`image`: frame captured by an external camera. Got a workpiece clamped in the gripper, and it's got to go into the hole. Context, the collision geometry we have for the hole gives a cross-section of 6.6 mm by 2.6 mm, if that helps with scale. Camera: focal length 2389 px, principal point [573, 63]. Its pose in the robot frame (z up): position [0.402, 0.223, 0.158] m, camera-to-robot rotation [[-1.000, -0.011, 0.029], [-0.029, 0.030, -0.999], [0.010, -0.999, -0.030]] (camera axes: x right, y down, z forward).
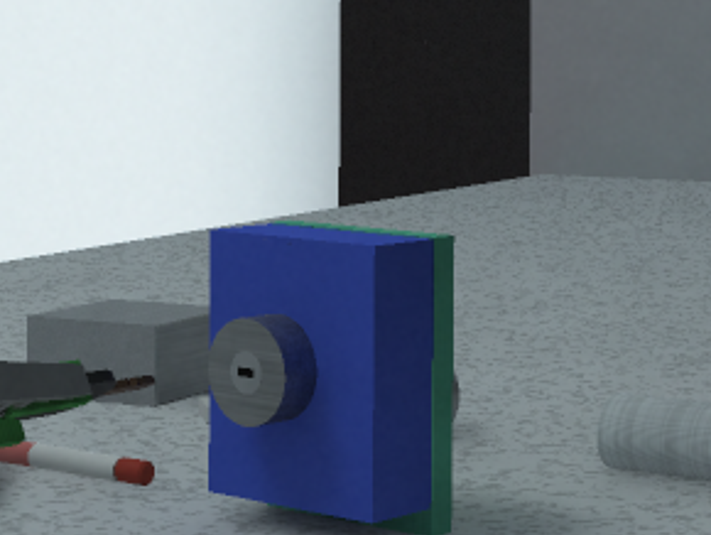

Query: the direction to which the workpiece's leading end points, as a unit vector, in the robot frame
[-0.59, -0.81, 0.00]
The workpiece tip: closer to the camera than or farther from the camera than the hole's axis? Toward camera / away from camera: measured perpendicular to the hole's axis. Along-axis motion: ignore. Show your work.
Leading end at [152, 380], hole at [246, 372]
Gap along the axis ≈ 29.8 mm
Pushed straight in, it lands at [229, 367]
Its miss has a component of 15.2 px farther from the camera
Scale that way ≈ 2.45 px/mm
Offset = 15.2 / 2.45 = 6.2 mm
=> farther
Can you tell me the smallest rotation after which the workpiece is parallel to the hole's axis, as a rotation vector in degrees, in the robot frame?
[0, 0, 0]
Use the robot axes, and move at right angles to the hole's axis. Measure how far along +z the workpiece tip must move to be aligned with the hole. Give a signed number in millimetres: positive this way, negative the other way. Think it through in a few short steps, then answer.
Move down in the image ≈ 2.1 mm, along [-0.18, 0.13, -0.98]
Move farther from the camera ≈ -6.2 mm, along [0.79, -0.57, -0.22]
z: 2.1 × -0.98 + -6.2 × -0.22 = -0.7 mm
=> -0.7
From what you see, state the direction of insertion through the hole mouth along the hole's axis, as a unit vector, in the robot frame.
[-0.59, -0.81, 0.00]
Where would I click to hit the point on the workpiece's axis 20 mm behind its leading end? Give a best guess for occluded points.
[96, 389]
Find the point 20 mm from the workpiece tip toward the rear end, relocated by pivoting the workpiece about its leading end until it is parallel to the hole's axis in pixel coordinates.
[96, 389]
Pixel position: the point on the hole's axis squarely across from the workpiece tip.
[168, 385]
